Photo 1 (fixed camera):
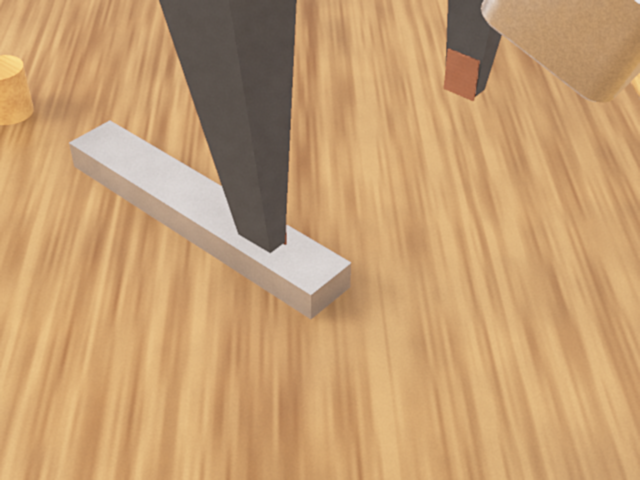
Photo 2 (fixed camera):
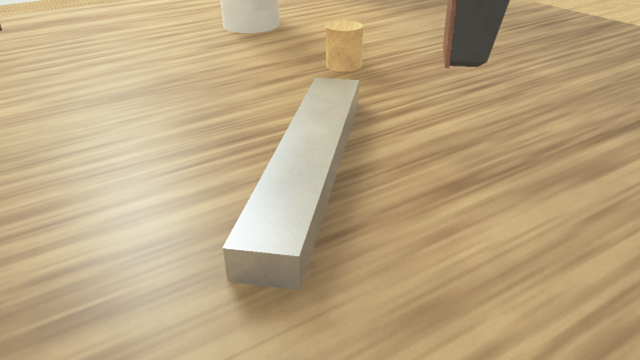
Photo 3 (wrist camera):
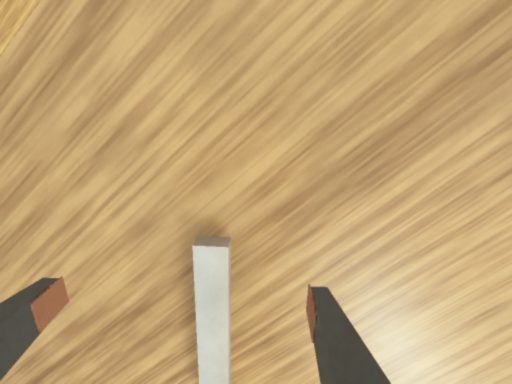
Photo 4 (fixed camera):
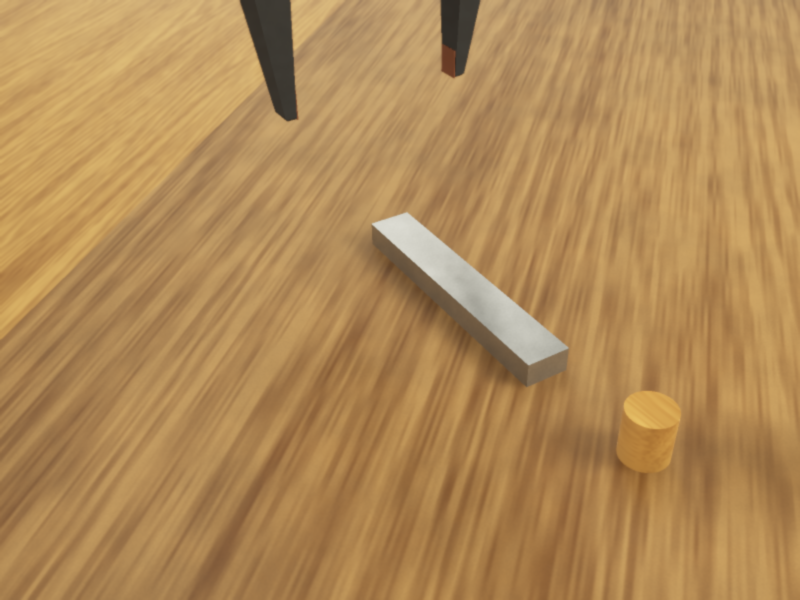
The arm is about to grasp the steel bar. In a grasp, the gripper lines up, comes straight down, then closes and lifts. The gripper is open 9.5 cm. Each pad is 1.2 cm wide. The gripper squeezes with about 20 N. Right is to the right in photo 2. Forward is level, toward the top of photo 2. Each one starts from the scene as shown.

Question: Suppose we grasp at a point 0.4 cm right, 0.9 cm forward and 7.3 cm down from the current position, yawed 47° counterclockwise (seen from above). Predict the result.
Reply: A finger catches its edge, and pushes it aside.

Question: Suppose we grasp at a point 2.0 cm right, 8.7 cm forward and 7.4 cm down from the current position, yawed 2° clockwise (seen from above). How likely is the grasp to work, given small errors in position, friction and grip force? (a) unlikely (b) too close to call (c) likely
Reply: c

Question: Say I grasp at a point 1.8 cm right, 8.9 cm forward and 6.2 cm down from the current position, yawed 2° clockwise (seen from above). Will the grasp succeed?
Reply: No.

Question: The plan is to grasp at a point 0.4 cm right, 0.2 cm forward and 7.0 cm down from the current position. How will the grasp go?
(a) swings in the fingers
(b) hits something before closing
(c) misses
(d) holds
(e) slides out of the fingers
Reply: c

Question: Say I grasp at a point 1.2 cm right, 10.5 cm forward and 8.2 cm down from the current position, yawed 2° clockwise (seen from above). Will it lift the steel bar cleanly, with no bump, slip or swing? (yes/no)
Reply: no

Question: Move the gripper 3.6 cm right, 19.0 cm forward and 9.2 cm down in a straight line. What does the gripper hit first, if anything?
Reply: The table
